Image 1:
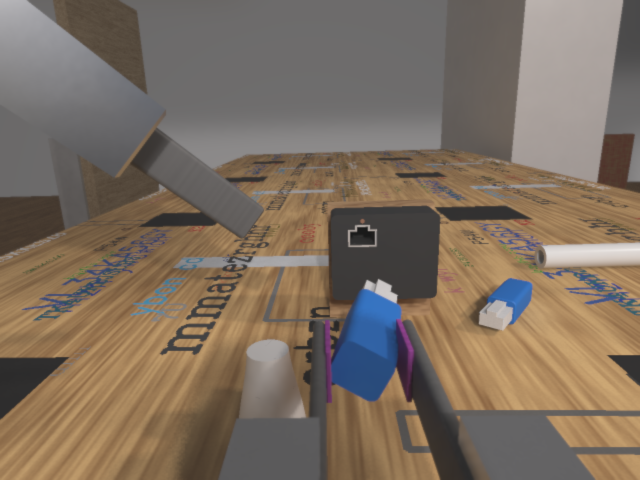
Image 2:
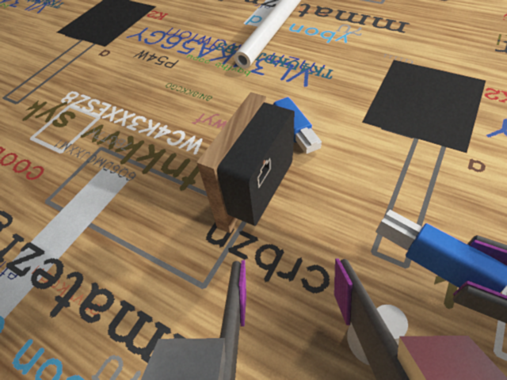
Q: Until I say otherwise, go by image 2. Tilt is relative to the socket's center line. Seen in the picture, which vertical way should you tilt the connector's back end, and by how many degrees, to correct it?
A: Up, 9°

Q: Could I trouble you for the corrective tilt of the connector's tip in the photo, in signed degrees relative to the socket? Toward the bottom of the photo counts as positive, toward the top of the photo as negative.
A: +9°

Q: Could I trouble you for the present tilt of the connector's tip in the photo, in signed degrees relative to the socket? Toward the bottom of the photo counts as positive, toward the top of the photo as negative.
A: -9°

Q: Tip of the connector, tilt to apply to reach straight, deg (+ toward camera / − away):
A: 7°

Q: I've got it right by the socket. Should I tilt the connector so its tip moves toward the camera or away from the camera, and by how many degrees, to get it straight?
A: Tip toward the camera, 7°

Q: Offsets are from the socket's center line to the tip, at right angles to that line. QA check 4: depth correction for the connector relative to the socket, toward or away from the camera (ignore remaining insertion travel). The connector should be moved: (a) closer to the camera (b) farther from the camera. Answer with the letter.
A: a

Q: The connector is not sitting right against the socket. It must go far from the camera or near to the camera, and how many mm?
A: Near to the camera, by 3 mm.

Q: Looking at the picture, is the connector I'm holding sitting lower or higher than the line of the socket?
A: lower

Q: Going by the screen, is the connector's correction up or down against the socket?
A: The correction is up on the screen.
